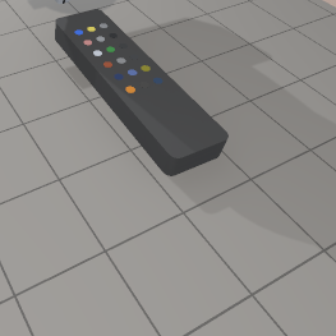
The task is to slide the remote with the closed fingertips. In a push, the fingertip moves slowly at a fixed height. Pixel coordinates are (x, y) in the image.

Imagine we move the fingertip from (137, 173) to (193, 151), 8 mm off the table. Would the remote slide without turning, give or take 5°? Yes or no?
No
